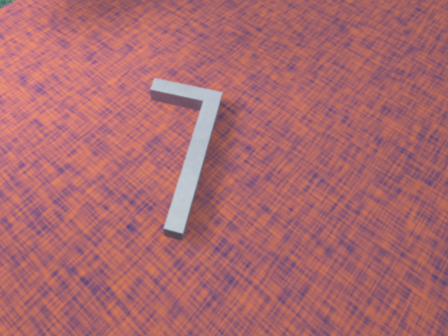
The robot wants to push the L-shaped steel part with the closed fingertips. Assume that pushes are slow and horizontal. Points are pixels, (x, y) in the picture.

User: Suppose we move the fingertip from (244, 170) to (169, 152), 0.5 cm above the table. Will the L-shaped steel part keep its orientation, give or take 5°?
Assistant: No.
